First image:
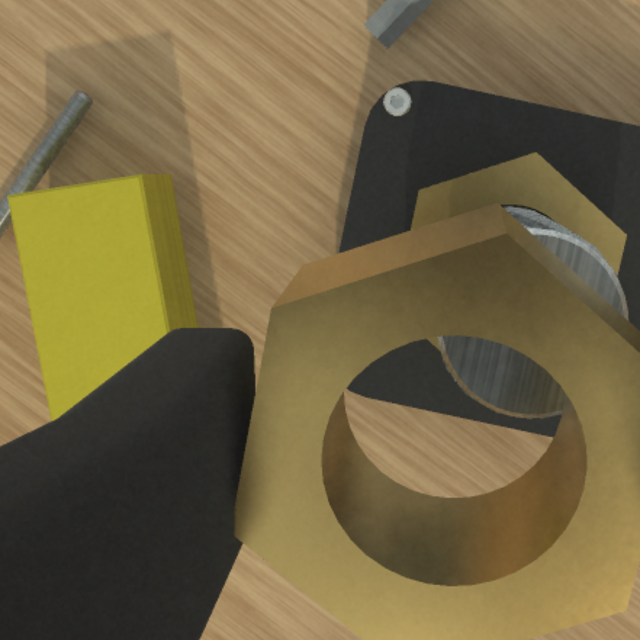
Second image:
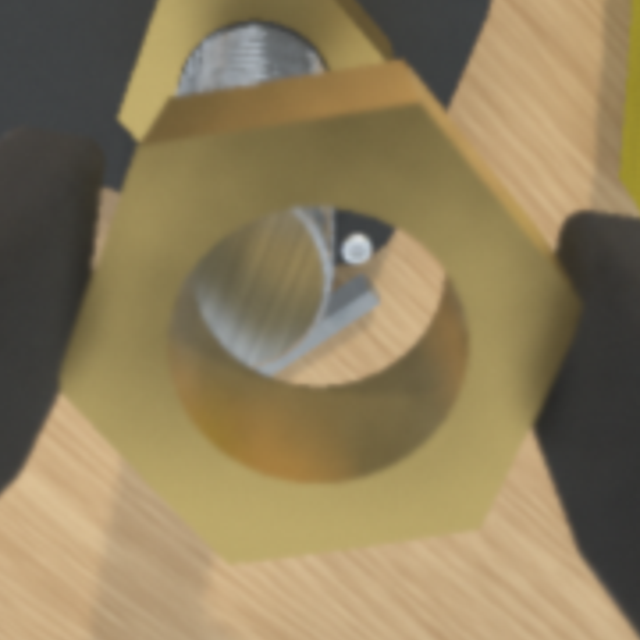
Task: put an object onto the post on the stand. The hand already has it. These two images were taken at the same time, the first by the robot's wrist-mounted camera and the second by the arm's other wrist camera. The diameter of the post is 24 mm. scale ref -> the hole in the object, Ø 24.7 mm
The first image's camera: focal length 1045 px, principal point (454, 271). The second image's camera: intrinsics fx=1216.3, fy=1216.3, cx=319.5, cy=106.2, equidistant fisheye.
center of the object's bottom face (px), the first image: (454, 394)
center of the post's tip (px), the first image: (533, 325)
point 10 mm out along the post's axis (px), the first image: (538, 338)
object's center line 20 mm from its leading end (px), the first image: (454, 462)
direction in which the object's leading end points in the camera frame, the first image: [0.00, -0.20, 0.98]
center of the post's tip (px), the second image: (222, 279)
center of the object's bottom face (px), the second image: (318, 270)
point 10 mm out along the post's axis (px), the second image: (214, 323)
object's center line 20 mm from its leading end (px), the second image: (318, 350)
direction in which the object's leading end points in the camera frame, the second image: [0.00, -0.20, 0.98]
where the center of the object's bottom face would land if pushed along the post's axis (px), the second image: (318, 235)
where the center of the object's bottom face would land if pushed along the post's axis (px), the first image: (455, 379)
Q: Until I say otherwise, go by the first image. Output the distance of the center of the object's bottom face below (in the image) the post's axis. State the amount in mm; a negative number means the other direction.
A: 6.6
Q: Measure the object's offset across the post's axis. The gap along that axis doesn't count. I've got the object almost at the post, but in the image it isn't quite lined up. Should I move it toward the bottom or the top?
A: top
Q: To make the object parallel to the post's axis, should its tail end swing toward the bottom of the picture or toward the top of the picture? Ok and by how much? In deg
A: up, 6 degrees
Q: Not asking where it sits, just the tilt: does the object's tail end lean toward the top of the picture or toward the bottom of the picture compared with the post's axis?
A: down
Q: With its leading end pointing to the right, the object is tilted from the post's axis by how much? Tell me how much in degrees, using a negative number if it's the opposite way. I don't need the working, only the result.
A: -1
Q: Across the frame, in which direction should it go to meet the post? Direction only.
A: right
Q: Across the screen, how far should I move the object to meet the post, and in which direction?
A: 9.3 mm to the right
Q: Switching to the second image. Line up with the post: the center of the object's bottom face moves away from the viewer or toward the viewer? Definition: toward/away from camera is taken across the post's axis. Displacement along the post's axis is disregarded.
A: away
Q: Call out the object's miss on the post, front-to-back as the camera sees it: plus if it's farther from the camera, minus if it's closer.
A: -6.3 mm
